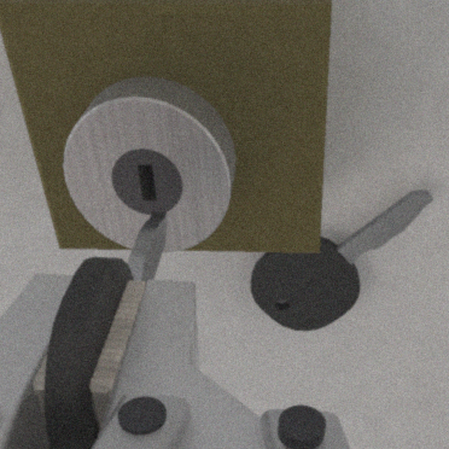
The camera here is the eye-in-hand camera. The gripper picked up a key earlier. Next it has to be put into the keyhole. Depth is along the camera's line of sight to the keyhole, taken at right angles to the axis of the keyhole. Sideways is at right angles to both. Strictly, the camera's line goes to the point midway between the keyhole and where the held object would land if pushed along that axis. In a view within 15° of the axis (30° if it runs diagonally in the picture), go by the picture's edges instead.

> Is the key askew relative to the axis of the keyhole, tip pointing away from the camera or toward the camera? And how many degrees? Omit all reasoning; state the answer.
0 deg
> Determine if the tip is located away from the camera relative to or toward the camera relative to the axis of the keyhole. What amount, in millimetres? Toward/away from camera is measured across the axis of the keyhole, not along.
1.1 mm away
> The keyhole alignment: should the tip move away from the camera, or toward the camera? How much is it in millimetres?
1.1 mm toward
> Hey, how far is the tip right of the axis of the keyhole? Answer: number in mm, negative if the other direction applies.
4.1
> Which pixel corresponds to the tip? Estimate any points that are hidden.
[160, 216]
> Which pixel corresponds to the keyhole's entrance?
[147, 183]
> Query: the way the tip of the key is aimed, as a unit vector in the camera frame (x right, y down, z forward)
[0.04, -0.67, 0.74]
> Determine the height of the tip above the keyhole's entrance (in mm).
7.0
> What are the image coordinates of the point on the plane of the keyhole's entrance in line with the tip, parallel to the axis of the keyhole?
[167, 197]
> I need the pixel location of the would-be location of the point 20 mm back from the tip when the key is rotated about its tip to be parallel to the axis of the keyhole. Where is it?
[136, 283]
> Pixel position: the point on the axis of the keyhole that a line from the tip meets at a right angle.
[139, 201]
